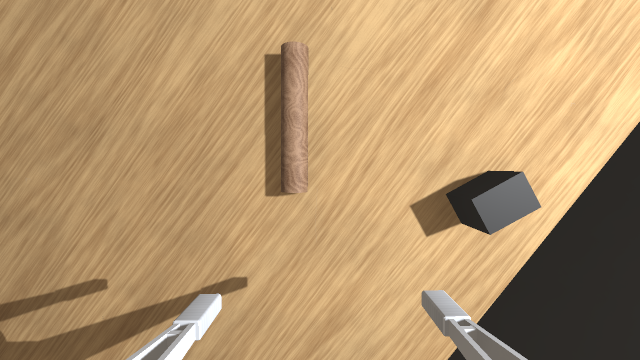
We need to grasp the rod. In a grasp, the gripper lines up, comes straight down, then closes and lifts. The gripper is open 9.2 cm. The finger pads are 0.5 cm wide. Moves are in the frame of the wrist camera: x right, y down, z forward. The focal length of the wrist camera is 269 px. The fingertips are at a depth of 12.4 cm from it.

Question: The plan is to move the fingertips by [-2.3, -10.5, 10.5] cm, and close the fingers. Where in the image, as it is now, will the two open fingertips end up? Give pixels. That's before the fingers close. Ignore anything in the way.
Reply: [240, 122] and [348, 120]

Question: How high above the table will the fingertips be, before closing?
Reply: 1.0 cm

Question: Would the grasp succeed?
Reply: Yes

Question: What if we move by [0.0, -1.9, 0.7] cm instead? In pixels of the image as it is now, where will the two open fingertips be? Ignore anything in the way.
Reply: [227, 255] and [415, 252]

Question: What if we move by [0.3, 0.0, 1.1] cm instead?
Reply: [234, 291] and [417, 288]
